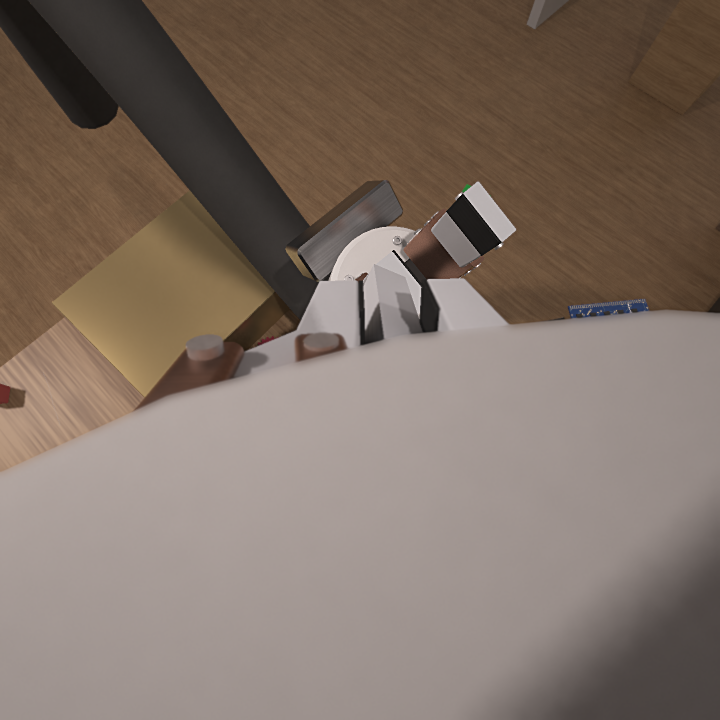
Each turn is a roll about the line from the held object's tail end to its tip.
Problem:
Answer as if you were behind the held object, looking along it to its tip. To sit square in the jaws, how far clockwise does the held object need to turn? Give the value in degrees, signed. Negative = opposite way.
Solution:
-23.9
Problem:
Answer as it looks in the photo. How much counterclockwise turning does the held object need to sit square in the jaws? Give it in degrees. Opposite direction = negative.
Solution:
23.9
